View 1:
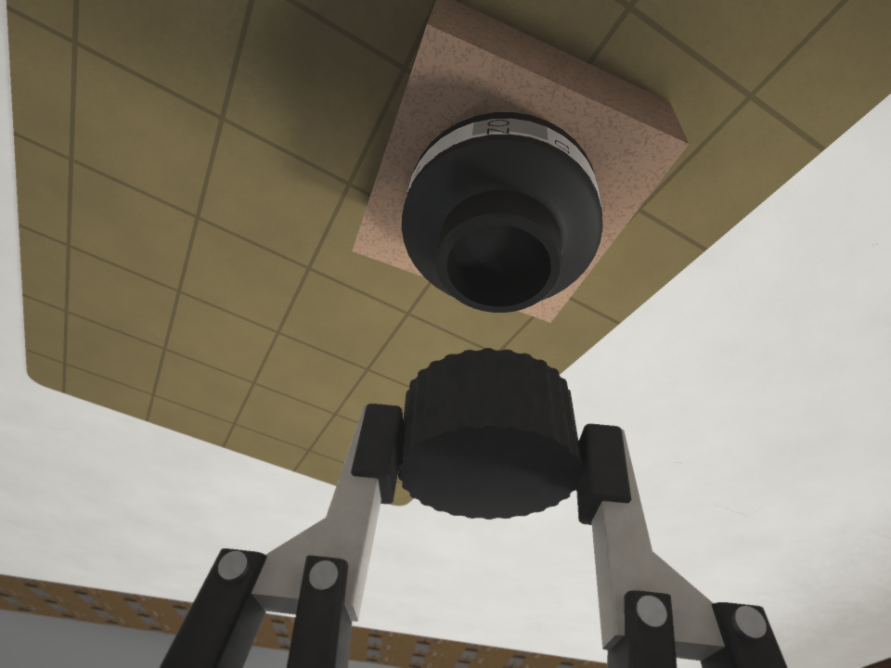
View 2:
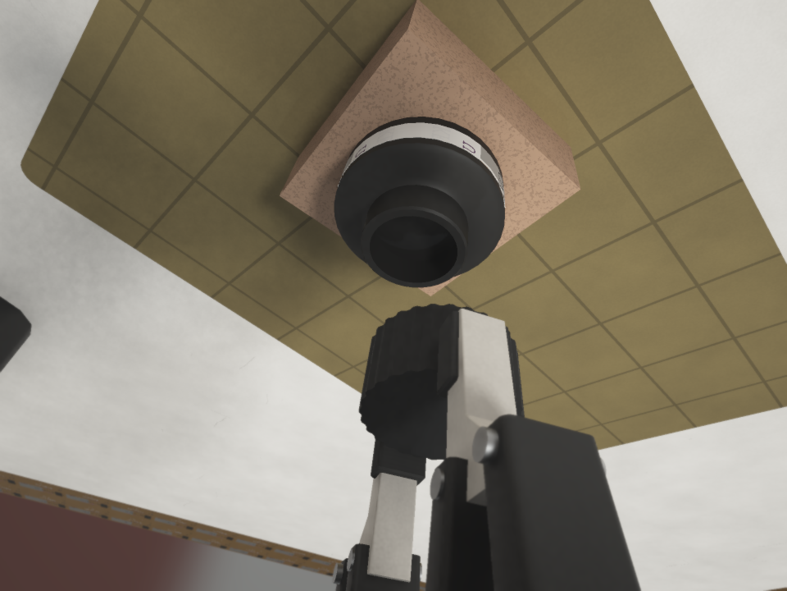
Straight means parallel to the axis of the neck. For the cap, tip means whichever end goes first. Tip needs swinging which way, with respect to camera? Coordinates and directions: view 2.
Toward the camera.

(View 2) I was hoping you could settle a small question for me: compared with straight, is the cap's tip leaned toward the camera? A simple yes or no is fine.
No

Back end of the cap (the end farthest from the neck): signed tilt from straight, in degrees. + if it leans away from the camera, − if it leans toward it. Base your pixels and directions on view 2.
-3.5°

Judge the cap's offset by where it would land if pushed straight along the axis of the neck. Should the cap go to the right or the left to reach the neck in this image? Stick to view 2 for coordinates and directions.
The left

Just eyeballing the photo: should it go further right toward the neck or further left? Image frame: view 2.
It should go further left.

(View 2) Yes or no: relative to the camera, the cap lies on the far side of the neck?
Yes
